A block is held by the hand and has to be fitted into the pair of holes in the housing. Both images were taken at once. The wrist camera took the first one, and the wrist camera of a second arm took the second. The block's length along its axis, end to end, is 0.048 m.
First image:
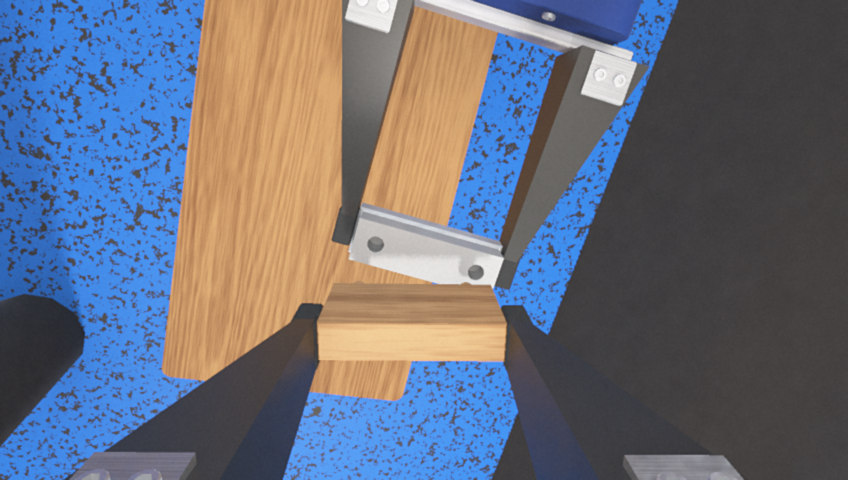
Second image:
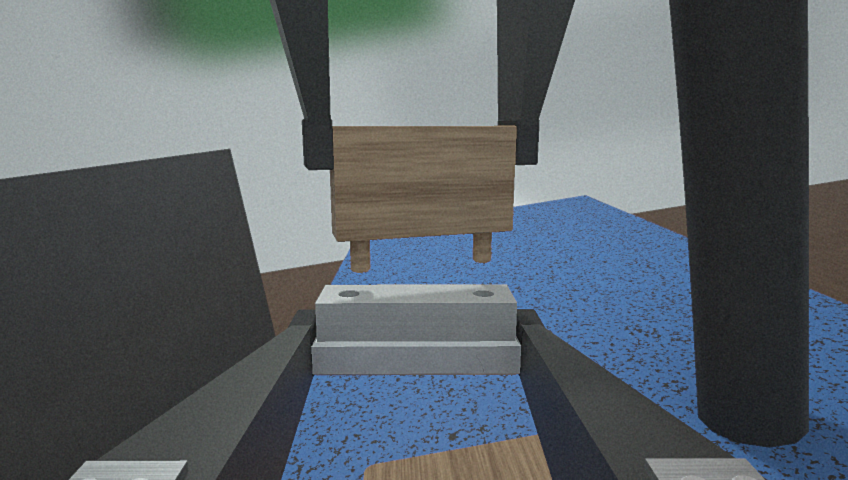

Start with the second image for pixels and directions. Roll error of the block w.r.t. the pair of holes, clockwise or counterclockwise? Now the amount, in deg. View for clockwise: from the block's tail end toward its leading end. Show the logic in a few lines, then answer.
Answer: Across its leading end, its midline runs from (351, 271) to (490, 260)
Matched to the pair of holes, that would run from (350, 265) to (495, 265)
So it's rolled about 16° counterclockwise
=> 16° counterclockwise
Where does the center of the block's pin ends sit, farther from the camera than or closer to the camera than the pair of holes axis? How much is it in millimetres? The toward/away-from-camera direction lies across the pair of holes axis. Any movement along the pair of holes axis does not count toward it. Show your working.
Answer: The second image: leading end at (423, 265), pair of holes at (416, 293)
The first image: leading end at (412, 288), pair of holes at (426, 258)
Let g be the gap along the axis, d the offset away from the second image's camera, and s the offset to the right in the second image
s ≈ 2.4 mm
In the second image it looks 9.6 mm out along the axis: 0.95 g + 0.32 d = 9.6
In the first image it looks 11.9 mm out along the axis: 0.31 g + 0.89 d - 0.34 s = 11.9
Solving: g = 6.0 mm, d = 12.2 mm
=> 12.2 mm farther
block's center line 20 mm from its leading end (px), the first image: (412, 308)
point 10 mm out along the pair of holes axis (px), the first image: (426, 266)
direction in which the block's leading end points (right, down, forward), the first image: [-0.01, -0.26, 0.97]
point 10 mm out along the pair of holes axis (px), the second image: (416, 263)
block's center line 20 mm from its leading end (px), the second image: (423, 208)
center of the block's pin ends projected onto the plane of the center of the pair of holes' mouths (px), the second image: (423, 282)
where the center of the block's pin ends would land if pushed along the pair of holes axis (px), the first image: (412, 283)
